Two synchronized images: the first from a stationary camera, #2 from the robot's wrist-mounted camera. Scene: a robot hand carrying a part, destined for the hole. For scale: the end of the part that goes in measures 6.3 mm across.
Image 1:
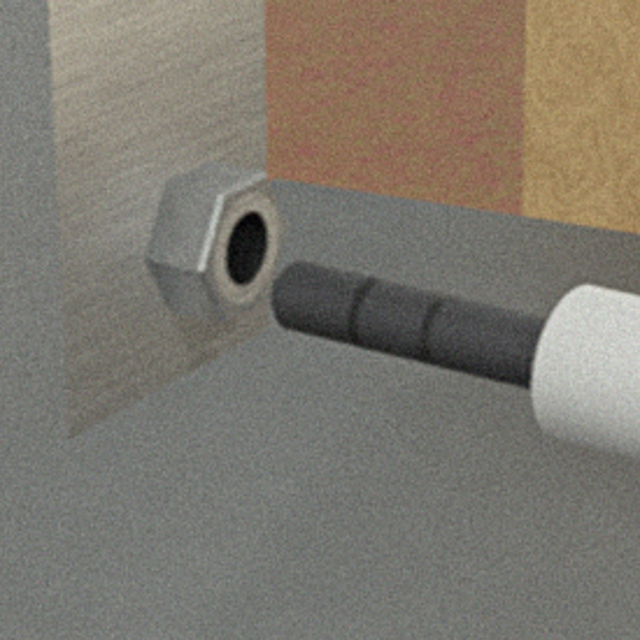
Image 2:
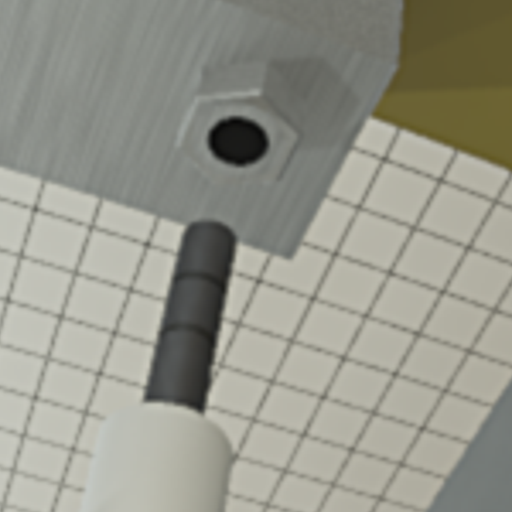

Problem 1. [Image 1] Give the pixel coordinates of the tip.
(285, 292)
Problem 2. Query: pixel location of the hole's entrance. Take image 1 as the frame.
(246, 248)
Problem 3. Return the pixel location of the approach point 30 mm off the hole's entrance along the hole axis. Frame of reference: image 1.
(529, 311)
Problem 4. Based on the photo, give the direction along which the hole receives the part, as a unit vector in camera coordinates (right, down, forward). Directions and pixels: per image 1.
[-0.84, -0.24, 0.48]
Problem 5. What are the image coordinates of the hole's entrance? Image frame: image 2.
(238, 141)
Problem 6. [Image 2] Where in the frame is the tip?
(210, 235)
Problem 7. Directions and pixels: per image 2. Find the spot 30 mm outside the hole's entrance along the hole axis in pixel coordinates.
(199, 328)
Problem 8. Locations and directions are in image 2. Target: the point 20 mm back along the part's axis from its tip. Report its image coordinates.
(181, 370)
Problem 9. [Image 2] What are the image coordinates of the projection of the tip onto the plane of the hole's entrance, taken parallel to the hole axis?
(221, 186)
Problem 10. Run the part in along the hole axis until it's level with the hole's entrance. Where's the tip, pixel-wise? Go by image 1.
(204, 274)
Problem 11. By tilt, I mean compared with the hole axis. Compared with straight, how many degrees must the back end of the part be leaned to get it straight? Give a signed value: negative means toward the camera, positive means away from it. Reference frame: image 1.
+2.2°
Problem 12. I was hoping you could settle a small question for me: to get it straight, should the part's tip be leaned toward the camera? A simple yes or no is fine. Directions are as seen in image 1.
Yes
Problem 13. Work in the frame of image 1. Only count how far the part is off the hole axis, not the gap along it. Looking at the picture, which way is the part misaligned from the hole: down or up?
Down
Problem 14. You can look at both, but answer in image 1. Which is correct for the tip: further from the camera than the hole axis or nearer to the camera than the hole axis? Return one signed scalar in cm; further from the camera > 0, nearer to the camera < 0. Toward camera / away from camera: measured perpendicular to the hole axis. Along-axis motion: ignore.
-0.60
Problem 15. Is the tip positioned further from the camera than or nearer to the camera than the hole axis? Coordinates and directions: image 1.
nearer
